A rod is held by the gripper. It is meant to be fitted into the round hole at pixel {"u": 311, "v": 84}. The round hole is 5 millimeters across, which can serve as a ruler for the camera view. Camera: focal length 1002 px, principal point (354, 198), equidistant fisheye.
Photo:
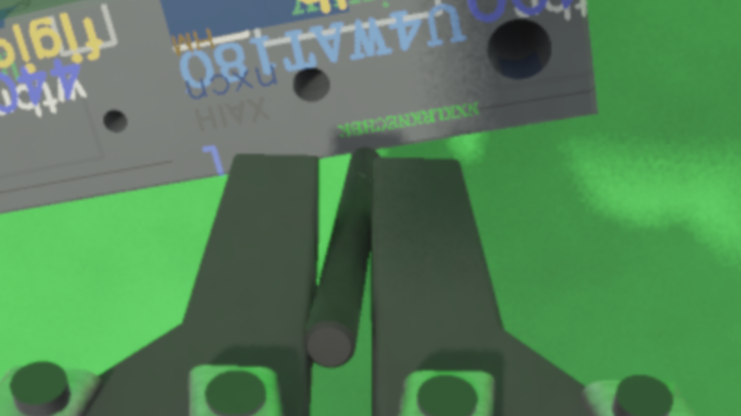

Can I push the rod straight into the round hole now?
Not yet. Swing the rod's back end 3° right and 10° farther from the camera, pivoting on its leading end. Shift the rod 8 mm left and 7 mm closer to the camera. Then slide it straight in.
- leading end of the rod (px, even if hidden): (366, 162)
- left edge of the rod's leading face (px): (352, 160)
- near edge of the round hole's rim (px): (312, 67)
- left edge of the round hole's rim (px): (292, 82)
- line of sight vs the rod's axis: 17°
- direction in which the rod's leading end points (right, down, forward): [0.07, -0.32, 0.94]
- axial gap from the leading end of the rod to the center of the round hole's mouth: 7 mm
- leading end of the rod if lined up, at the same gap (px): (307, 104)
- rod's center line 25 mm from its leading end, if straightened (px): (361, 268)
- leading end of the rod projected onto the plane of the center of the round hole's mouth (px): (366, 140)
